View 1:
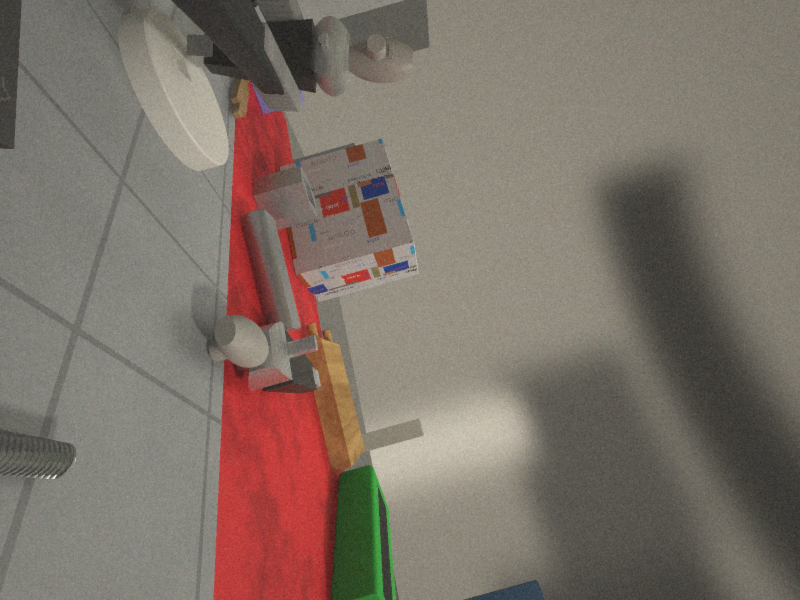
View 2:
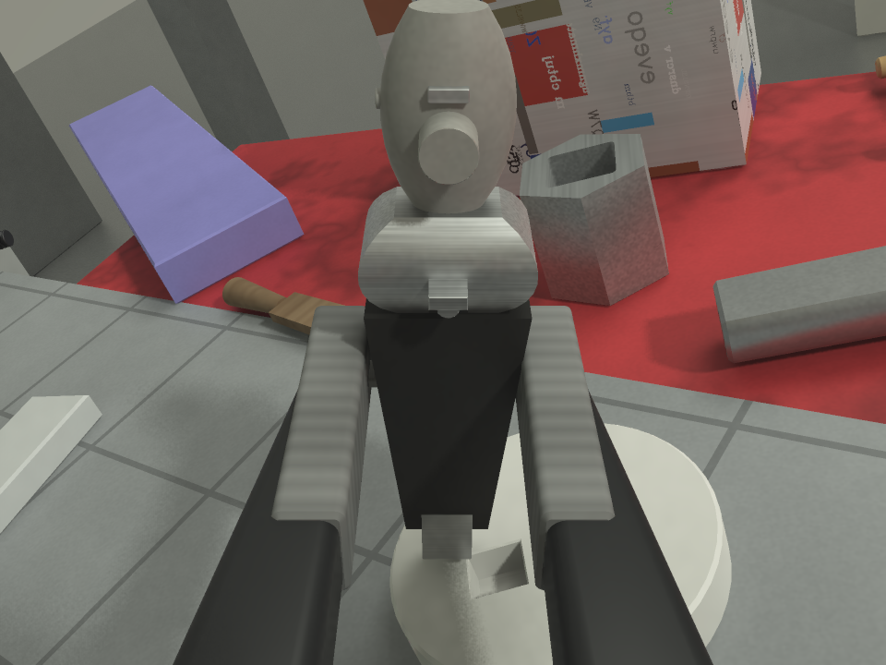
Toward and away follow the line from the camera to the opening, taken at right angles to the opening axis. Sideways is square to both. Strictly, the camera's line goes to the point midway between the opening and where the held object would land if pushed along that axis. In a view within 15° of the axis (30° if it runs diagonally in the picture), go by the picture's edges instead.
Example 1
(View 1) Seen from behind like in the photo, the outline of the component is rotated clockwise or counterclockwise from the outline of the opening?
clockwise
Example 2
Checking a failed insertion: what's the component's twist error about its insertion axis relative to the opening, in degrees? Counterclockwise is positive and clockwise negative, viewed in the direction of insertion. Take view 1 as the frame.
-4°
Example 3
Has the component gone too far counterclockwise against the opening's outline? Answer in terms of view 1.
No
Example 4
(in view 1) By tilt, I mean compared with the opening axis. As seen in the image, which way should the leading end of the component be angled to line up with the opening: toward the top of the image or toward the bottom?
bottom
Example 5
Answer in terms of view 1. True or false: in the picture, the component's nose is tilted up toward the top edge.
True
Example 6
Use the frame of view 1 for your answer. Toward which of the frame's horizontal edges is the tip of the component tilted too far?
Toward the top edge
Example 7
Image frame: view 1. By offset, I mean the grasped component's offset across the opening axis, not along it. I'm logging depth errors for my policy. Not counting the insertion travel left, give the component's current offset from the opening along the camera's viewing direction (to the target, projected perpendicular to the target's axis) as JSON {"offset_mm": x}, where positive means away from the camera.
{"offset_mm": 7}
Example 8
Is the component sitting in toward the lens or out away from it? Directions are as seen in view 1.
out
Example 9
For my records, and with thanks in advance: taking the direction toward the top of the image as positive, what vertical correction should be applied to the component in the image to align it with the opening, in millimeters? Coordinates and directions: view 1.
-2 mm
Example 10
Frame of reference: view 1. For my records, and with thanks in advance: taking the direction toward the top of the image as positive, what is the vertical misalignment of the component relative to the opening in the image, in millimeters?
+2 mm
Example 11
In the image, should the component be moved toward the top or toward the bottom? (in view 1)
Bottom
